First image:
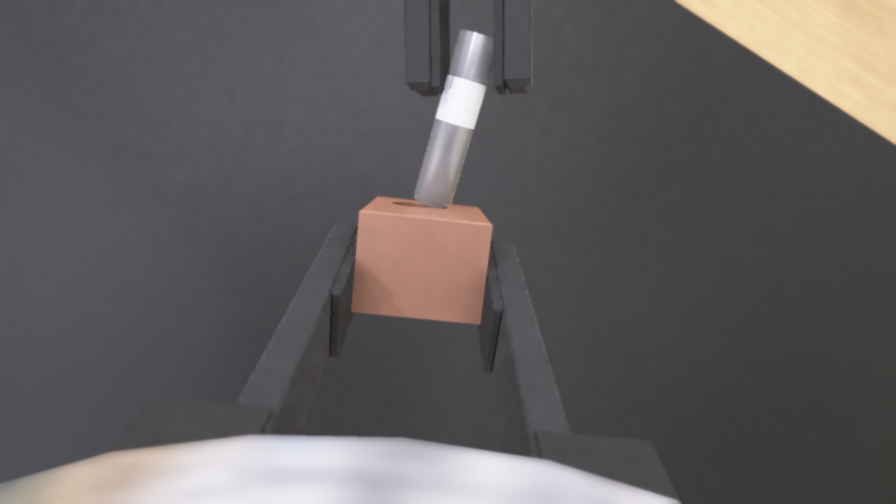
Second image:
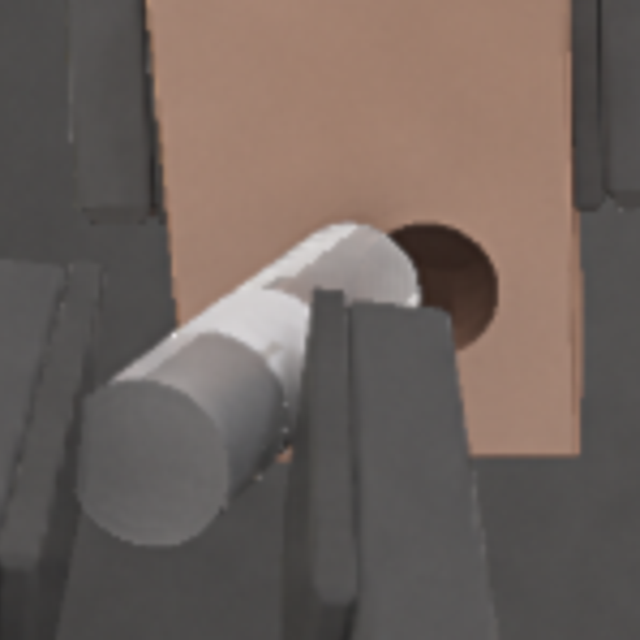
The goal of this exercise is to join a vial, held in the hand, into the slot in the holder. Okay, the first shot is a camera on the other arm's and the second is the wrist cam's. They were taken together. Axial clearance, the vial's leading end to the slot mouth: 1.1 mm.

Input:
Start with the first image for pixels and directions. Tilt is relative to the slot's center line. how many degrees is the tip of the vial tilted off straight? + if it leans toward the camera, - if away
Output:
-7°

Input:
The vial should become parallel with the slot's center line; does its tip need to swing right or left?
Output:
Right

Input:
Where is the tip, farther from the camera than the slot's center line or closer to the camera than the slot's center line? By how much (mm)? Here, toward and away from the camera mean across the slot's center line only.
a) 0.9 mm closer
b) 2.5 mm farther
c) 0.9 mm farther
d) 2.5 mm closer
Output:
a

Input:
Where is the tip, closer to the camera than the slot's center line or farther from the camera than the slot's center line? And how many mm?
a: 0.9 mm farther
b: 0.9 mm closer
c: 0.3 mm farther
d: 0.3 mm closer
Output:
b

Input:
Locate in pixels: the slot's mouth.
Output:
(411, 204)

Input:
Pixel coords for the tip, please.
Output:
(431, 203)

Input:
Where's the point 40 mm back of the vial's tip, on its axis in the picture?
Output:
(474, 55)

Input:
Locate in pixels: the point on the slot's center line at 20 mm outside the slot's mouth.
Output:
(419, 131)

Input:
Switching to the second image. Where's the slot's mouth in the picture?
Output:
(427, 290)

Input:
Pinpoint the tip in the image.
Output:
(355, 287)

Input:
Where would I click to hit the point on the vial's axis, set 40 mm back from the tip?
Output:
(173, 440)

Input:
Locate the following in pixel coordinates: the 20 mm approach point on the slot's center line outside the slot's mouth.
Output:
(405, 390)

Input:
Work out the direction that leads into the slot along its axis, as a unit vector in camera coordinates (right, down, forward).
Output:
[0.14, -0.38, 0.92]

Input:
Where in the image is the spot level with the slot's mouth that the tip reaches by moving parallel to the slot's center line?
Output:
(357, 282)

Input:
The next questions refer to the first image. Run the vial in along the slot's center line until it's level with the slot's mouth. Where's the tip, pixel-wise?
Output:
(431, 207)

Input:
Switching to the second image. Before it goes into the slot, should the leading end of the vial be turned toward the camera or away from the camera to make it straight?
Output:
toward

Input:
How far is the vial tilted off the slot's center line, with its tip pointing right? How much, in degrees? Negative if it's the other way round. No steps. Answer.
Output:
11

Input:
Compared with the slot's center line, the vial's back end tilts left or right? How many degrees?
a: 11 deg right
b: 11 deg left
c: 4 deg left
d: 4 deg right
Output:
b
